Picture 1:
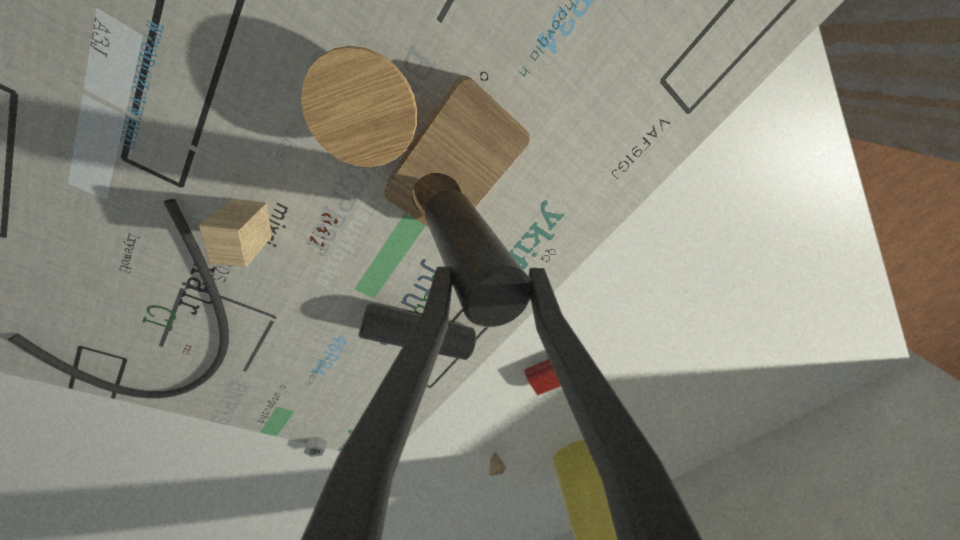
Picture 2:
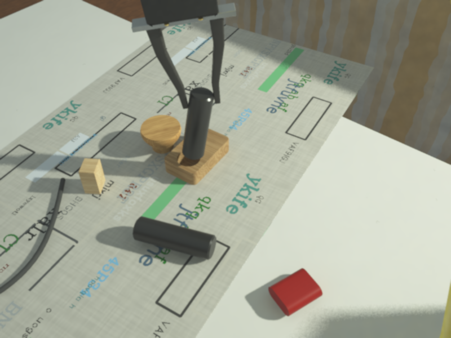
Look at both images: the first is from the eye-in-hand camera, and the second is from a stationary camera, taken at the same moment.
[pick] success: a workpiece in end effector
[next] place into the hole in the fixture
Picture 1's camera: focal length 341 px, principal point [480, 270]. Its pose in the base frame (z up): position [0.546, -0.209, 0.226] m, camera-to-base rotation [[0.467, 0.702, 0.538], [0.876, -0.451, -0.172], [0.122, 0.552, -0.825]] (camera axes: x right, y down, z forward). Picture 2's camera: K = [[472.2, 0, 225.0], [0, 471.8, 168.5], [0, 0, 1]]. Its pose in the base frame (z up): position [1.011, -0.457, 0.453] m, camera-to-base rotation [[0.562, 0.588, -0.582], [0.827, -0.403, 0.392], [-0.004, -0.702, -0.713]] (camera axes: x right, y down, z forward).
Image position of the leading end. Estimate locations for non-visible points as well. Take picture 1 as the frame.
[448, 212]
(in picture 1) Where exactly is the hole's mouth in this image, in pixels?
[437, 197]
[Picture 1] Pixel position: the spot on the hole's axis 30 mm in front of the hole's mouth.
[438, 217]
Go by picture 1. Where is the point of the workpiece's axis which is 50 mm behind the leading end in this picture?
[470, 250]
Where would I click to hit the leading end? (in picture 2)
[192, 153]
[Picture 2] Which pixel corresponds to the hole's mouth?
[188, 158]
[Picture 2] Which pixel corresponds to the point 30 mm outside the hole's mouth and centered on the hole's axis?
[187, 141]
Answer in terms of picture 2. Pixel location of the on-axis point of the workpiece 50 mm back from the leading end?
[197, 122]
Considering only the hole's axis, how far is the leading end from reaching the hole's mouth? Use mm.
13 mm
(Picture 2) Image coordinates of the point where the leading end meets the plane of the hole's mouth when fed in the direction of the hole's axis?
[193, 160]
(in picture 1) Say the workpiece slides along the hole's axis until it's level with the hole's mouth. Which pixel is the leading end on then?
[447, 203]
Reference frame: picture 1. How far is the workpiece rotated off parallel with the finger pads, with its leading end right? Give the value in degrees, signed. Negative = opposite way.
-16.7
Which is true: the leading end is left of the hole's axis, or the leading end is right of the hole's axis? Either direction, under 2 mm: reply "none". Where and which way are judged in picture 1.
Right
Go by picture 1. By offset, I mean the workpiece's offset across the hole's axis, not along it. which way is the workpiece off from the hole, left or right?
right
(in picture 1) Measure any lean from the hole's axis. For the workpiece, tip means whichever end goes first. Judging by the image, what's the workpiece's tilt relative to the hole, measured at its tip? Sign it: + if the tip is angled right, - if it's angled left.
-9.8°
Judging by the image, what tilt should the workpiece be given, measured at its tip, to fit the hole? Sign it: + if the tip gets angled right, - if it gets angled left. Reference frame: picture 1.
9.8°
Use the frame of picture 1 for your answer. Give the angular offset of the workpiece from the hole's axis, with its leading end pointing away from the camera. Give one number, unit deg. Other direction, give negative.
1.8
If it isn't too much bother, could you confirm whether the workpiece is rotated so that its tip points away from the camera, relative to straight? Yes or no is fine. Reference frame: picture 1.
Yes
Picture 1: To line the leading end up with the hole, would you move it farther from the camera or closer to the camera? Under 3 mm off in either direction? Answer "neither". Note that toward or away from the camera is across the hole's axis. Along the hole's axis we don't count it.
Closer
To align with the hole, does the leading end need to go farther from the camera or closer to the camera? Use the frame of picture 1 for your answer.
Closer
